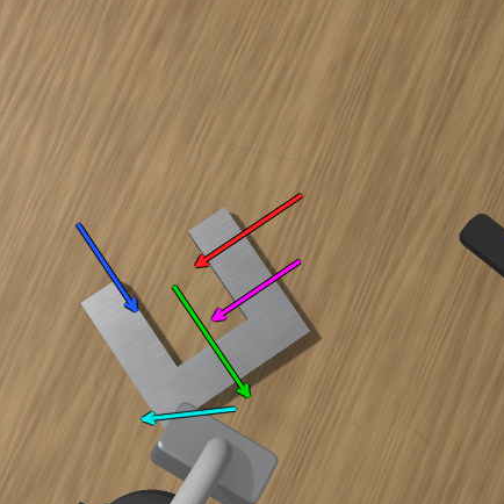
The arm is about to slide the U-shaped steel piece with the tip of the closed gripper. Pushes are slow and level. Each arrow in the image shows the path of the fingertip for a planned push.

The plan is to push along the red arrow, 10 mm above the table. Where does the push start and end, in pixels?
From (300, 195) to (197, 265)

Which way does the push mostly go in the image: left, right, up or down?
left

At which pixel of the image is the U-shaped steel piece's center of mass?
(202, 327)

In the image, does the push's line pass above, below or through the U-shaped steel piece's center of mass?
Above it

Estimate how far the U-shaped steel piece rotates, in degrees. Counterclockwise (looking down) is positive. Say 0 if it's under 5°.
22
